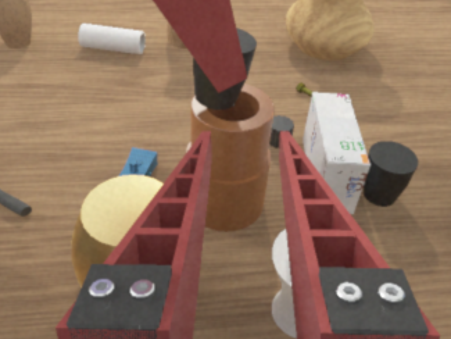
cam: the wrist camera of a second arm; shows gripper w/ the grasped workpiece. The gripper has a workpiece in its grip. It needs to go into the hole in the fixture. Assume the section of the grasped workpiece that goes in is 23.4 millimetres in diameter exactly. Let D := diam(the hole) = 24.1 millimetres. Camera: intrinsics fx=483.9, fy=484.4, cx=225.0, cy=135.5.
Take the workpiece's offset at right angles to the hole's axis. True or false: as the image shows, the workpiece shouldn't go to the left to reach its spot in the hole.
True
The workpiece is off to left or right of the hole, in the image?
Left
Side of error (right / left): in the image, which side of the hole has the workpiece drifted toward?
Left
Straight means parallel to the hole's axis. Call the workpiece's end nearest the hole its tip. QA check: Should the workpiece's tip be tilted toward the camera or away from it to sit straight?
The tip should be tilted 3° away from the camera.
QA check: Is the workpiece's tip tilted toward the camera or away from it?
The tip is tilted 3° toward the camera.
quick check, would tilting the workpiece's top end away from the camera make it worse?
yes
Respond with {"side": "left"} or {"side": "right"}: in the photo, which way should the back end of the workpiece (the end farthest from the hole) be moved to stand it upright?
{"side": "left"}
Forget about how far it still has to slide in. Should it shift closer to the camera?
No
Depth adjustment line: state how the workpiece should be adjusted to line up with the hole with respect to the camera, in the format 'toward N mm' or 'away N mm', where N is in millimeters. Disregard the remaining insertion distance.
away 3.8 mm
